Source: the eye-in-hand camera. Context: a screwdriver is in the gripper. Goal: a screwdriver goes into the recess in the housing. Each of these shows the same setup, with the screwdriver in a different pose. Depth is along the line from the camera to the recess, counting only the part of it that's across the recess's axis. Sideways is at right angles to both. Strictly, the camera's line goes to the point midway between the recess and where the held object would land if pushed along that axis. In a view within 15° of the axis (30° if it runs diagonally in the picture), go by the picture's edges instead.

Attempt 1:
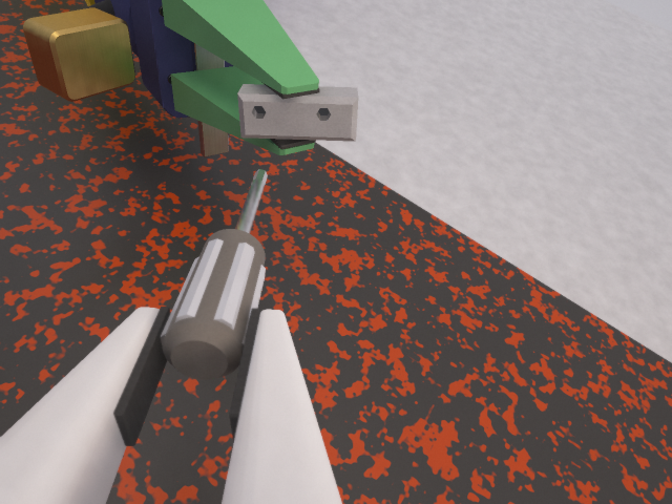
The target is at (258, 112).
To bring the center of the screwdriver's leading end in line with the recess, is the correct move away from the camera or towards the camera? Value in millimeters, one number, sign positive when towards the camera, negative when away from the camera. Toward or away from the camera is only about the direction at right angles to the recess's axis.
+24.7
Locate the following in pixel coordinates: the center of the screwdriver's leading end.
(261, 174)
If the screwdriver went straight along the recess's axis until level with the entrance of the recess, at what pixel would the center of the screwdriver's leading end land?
(261, 172)
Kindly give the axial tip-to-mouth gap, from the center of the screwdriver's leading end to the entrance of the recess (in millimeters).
1.5 mm

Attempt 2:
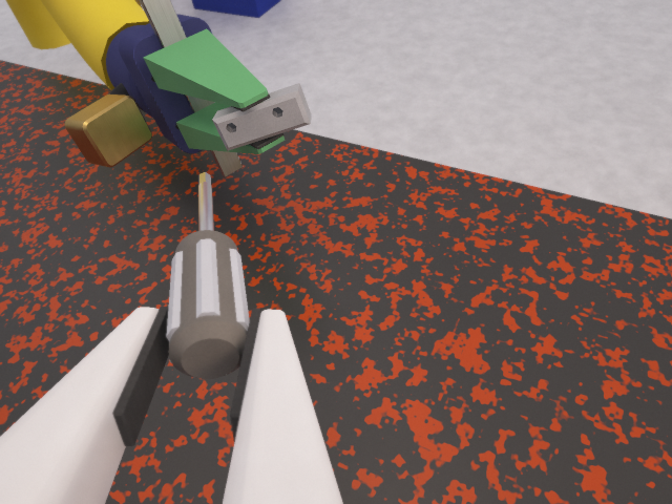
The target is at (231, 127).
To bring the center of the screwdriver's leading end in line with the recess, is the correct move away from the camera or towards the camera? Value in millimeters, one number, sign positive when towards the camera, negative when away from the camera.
+1.1
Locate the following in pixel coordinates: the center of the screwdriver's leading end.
(204, 177)
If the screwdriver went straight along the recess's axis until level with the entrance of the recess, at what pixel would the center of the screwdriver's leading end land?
(228, 128)
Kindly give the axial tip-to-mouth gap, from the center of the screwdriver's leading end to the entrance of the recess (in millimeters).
57.5 mm

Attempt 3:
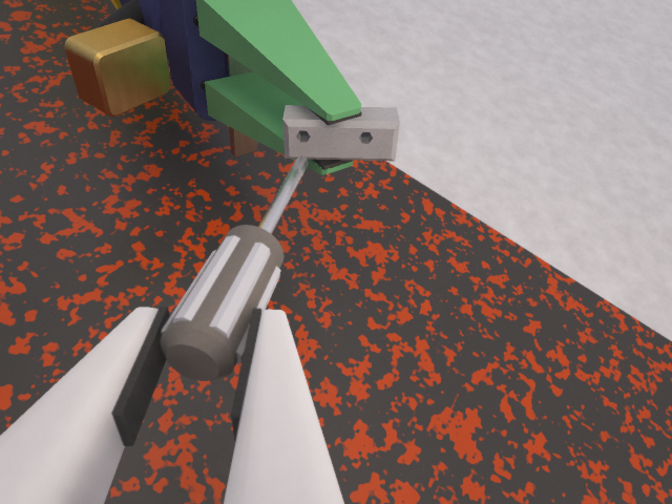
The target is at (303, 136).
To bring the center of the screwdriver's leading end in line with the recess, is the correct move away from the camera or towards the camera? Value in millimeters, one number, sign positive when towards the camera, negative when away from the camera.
+8.2
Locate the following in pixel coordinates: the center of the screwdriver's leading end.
(302, 161)
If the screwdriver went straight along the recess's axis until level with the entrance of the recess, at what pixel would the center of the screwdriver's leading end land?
(303, 154)
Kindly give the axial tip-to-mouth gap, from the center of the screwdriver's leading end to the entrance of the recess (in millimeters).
5.9 mm

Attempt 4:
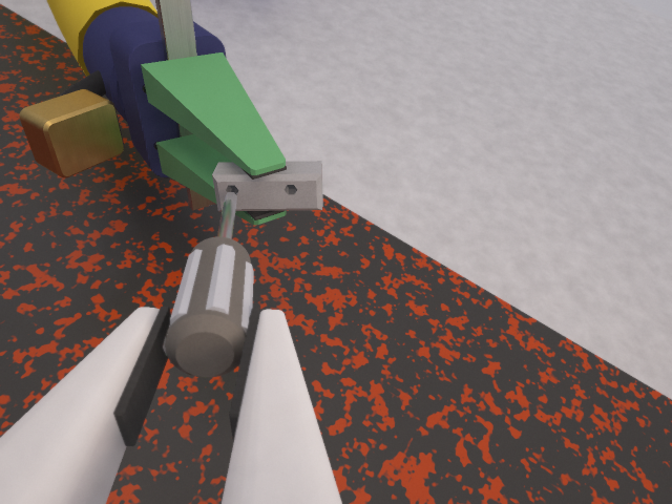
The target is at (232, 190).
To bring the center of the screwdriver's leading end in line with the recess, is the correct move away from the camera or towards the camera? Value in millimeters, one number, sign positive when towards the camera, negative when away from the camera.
+1.1
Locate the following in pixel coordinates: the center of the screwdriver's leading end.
(231, 196)
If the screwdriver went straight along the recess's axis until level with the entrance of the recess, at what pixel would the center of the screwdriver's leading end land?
(232, 193)
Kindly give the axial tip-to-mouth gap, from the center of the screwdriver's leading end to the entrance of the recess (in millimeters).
3.6 mm

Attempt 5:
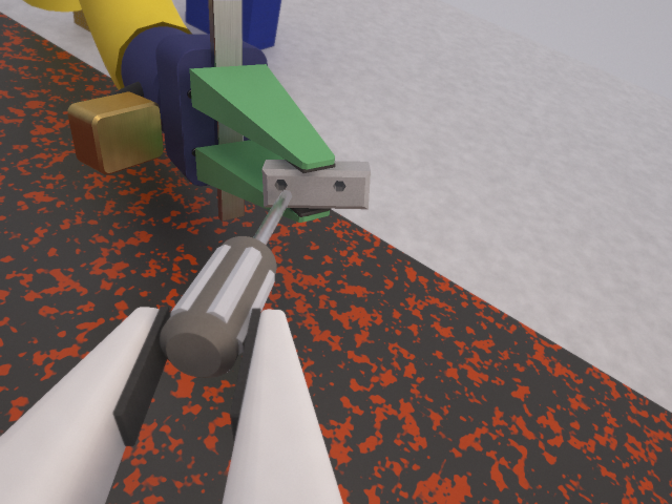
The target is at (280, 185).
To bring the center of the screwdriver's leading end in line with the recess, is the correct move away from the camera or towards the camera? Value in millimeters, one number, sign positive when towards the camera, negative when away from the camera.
+1.8
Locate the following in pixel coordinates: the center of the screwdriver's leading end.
(286, 194)
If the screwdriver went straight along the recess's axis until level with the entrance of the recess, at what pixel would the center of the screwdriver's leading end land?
(287, 190)
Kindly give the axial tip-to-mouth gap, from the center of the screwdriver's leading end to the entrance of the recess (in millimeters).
4.9 mm
